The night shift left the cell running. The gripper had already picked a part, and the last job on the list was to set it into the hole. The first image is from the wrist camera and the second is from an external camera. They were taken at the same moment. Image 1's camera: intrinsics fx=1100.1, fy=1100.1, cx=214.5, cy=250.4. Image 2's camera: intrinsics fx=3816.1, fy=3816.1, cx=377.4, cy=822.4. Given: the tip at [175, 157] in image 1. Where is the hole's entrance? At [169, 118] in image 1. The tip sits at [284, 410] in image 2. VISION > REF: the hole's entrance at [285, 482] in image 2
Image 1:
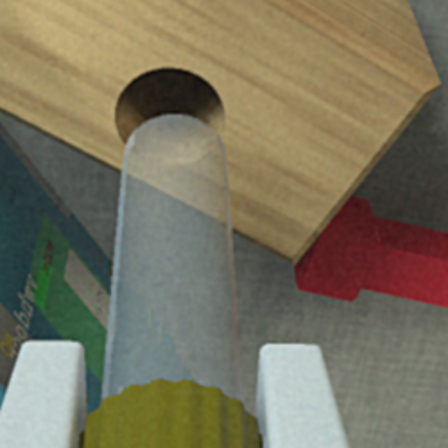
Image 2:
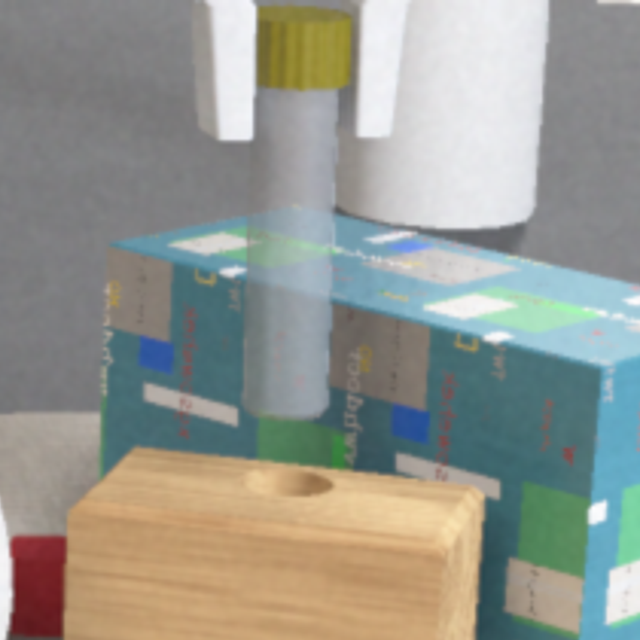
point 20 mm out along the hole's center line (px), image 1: [165, 186]
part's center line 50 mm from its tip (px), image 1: [172, 400]
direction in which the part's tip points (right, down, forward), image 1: [-0.02, -0.57, 0.82]
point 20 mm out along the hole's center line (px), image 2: [291, 371]
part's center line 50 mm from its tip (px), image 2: [294, 121]
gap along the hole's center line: 13 mm
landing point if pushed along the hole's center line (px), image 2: [280, 484]
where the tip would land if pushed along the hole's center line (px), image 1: [177, 114]
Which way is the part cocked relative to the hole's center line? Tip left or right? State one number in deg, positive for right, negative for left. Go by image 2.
+1
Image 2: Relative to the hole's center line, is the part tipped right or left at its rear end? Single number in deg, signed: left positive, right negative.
+1
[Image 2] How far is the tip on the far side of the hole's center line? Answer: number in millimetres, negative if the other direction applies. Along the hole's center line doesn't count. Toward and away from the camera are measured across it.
-1
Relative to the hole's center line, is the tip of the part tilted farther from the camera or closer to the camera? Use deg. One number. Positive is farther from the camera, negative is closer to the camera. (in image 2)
0
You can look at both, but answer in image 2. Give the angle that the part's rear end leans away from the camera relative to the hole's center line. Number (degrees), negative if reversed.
0
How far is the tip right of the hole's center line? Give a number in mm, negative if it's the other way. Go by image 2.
-1
